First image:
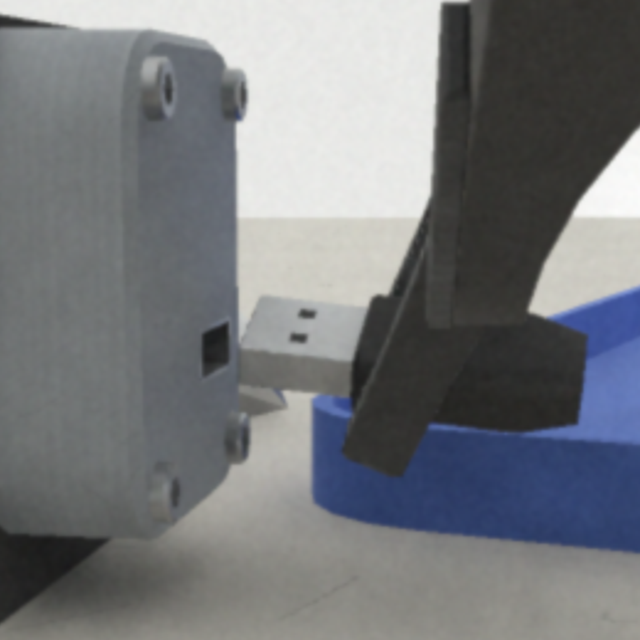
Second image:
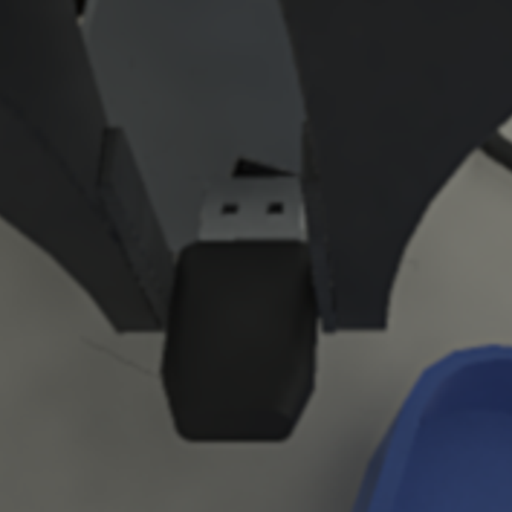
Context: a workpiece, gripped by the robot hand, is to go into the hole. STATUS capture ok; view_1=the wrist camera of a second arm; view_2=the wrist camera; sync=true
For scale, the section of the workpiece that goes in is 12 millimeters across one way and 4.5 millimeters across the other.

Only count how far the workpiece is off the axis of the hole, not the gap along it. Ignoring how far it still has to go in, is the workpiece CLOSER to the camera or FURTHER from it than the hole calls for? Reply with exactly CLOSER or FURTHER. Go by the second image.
CLOSER
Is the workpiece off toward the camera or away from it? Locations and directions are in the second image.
toward
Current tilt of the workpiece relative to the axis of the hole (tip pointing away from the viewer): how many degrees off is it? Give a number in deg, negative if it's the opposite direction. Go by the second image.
-6
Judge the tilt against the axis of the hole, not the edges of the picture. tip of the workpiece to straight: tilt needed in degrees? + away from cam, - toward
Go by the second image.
+6°
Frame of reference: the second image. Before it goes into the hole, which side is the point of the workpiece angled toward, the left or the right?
It's angled toward the left.
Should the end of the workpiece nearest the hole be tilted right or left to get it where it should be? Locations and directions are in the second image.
right
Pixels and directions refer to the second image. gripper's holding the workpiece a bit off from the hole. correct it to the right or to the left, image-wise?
to the right
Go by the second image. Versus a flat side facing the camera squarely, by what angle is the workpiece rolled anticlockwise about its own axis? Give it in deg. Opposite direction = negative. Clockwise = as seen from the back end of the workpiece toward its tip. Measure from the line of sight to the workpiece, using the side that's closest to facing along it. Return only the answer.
10
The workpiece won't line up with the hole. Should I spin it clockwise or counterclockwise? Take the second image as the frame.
Spin it 21° clockwise.
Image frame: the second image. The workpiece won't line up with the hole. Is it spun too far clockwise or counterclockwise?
It's spun 21° too far counterclockwise.
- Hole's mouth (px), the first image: (215, 348)
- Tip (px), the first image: (248, 338)
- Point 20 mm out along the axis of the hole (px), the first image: (400, 354)
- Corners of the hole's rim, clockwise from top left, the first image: (201, 333), (228, 320), (229, 363), (201, 378)
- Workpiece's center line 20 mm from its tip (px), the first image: (437, 361)
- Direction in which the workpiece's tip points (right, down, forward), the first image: [-0.99, -0.13, 0.07]
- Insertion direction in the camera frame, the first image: [-0.99, -0.04, 0.14]
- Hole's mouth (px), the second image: (280, 185)
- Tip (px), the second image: (258, 189)
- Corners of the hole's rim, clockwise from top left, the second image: (238, 156), (332, 185), (320, 213), (227, 186)
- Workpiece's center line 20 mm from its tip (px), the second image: (244, 314)
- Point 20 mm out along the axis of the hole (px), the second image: (265, 291)
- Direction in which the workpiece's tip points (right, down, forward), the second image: [0.00, -0.83, 0.56]
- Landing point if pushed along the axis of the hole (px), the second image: (261, 169)
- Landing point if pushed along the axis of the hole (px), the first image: (208, 337)
